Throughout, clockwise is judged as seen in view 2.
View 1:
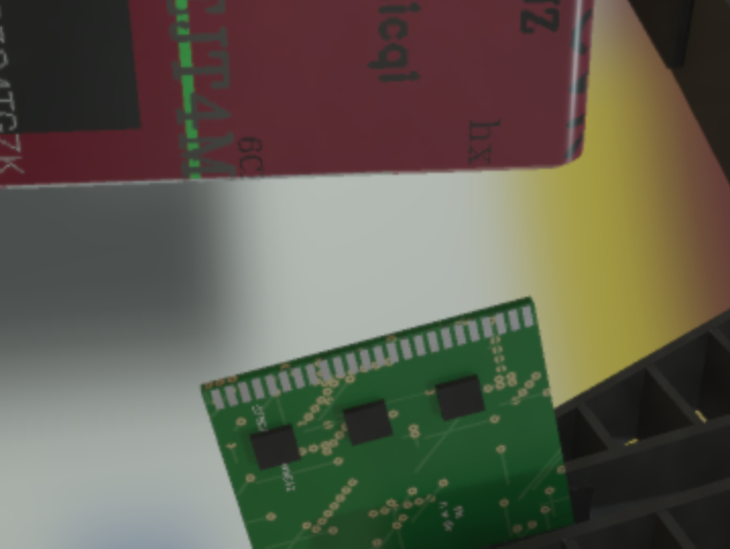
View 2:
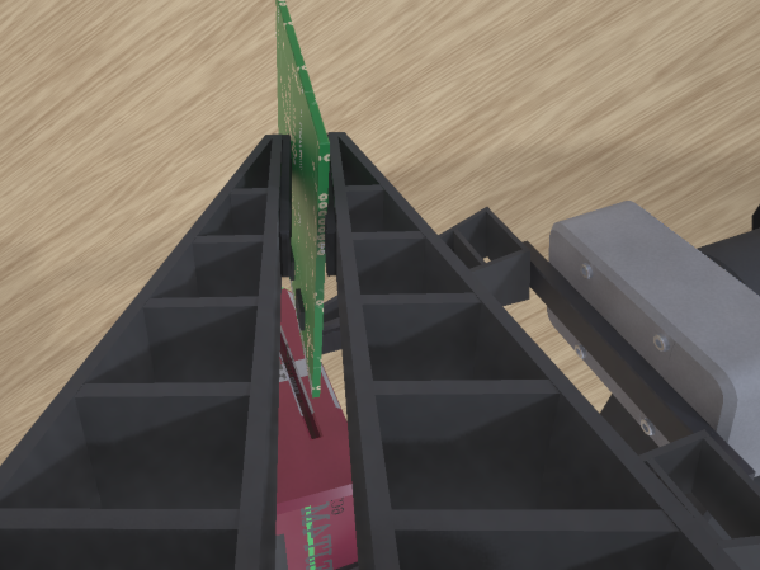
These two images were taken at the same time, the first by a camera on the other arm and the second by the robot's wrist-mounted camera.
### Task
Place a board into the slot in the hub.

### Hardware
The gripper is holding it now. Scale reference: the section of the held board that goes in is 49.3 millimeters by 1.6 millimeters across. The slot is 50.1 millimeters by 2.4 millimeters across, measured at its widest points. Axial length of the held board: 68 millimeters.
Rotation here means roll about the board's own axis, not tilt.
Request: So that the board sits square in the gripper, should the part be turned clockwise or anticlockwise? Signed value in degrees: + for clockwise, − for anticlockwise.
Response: 8

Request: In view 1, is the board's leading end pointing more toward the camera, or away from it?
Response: Toward

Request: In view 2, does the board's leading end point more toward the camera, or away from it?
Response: Away

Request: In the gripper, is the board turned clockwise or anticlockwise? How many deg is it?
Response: 8 degrees anticlockwise
